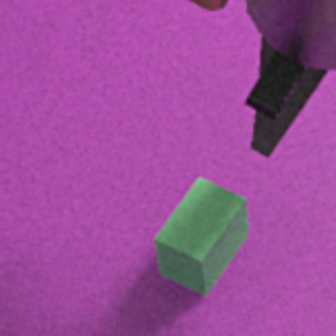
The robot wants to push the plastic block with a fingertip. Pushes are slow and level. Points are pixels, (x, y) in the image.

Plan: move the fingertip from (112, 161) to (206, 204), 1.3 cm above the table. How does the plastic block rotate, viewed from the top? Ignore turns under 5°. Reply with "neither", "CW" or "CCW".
CW
